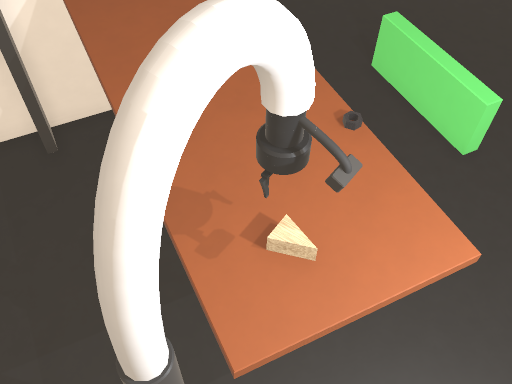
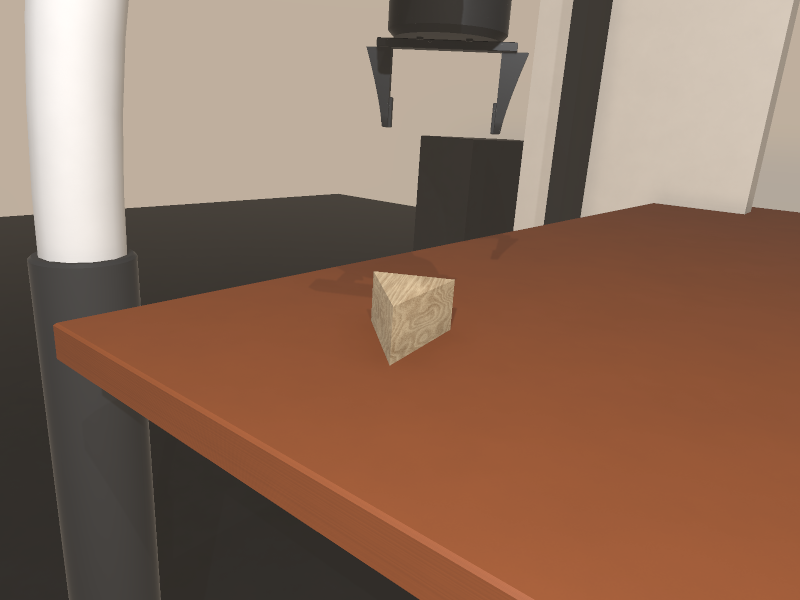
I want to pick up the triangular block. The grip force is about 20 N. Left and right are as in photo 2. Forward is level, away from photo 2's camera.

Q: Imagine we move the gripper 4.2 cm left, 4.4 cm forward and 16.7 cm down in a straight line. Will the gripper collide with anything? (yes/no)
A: yes
